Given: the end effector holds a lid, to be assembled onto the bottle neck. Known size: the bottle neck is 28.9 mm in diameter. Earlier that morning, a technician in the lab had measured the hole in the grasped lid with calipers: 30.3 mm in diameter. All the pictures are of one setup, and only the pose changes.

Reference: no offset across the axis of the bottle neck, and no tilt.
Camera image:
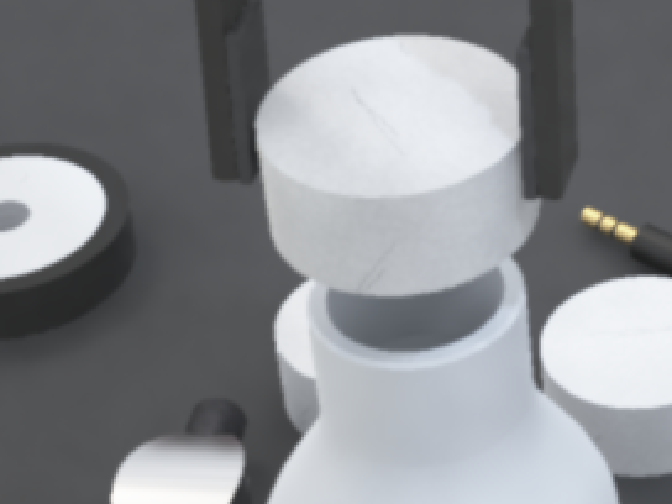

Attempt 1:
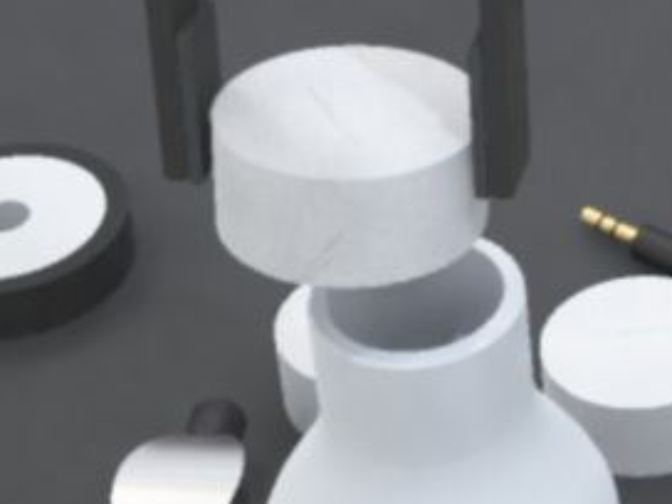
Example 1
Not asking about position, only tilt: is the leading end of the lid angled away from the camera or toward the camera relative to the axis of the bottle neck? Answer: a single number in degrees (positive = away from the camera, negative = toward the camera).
-6
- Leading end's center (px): (353, 217)
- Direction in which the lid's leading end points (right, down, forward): [-0.07, 0.88, 0.47]

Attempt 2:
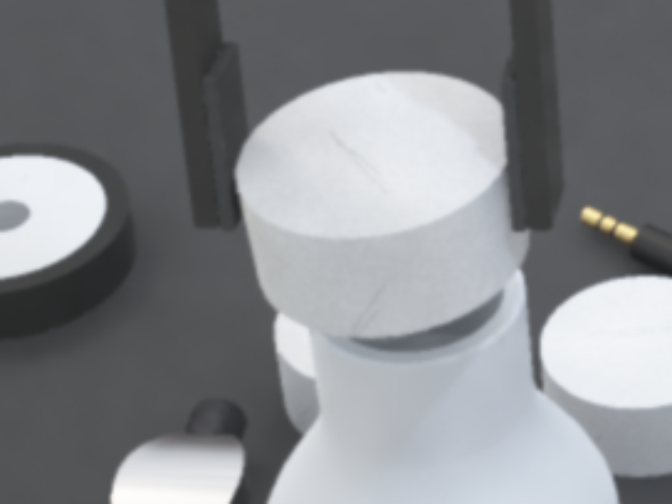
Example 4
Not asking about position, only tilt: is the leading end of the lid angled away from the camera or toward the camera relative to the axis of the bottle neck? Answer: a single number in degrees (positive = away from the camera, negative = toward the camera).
-1
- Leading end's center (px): (395, 251)
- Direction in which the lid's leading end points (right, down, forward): [0.05, 0.82, 0.56]

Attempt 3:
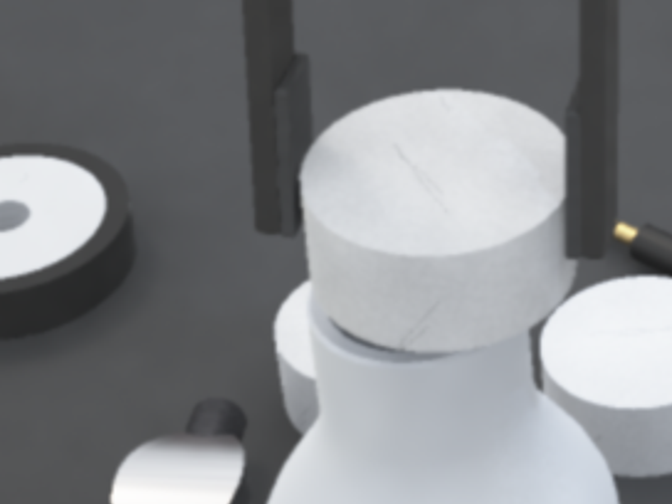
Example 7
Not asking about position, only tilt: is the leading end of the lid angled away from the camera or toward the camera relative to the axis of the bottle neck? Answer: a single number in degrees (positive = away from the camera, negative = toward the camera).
1
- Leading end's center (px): (444, 266)
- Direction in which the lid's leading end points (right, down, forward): [-0.04, 0.82, 0.57]

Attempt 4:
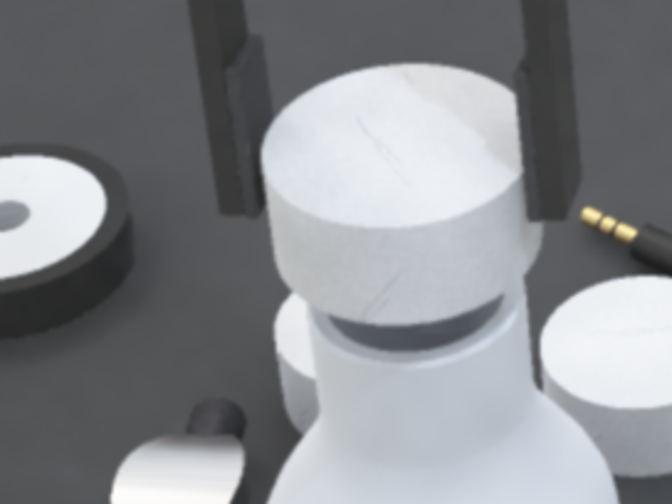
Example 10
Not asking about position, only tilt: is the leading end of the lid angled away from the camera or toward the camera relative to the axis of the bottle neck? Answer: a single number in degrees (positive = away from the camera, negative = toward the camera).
0
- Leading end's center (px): (409, 240)
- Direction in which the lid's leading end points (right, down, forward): [-0.02, 0.82, 0.57]

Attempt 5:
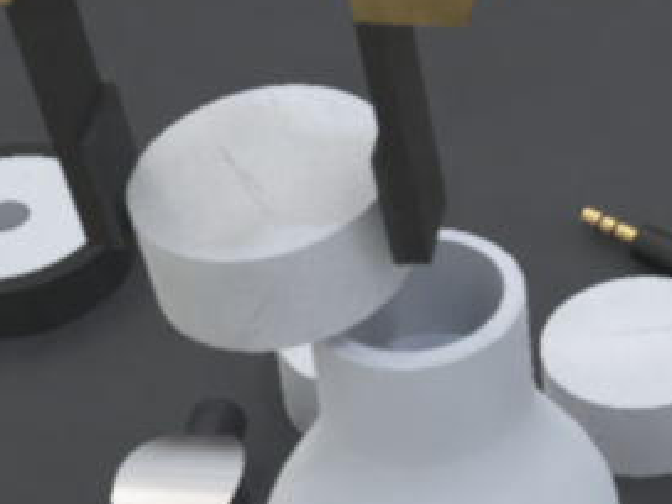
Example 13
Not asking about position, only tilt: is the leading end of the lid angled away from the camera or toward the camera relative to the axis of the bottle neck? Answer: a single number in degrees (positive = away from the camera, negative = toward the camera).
2
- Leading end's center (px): (287, 261)
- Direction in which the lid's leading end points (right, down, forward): [0.08, 0.78, 0.62]

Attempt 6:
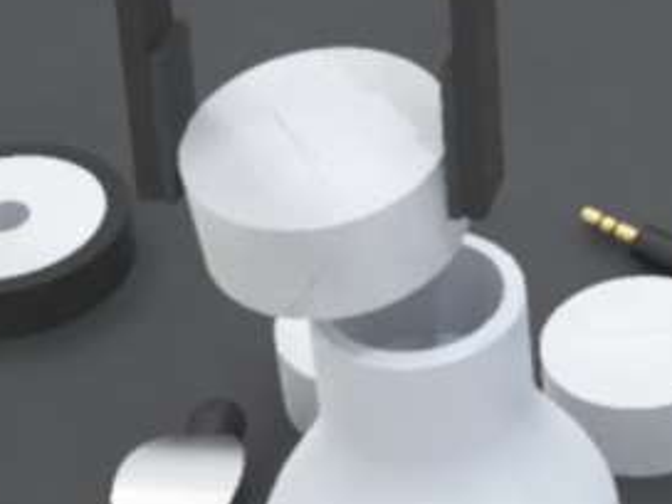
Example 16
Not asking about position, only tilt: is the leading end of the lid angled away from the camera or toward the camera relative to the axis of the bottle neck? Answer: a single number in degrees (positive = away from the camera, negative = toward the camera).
4
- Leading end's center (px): (337, 226)
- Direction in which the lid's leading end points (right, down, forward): [0.05, 0.76, 0.64]

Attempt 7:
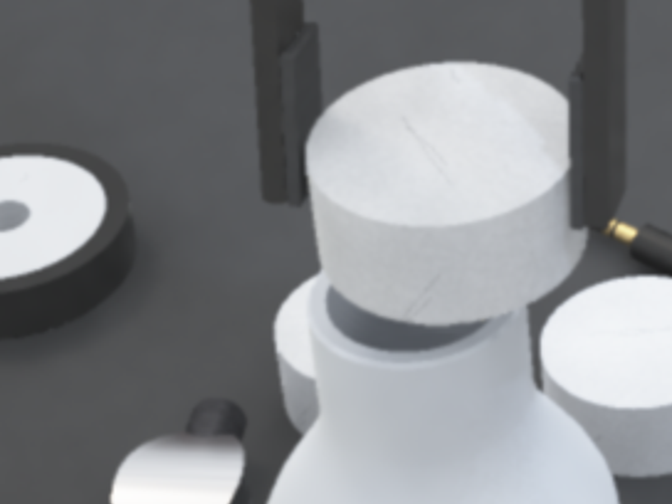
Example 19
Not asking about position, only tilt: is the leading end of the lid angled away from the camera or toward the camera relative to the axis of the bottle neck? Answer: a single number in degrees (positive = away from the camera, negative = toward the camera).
0
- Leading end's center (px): (454, 239)
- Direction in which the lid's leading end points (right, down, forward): [-0.01, 0.82, 0.57]
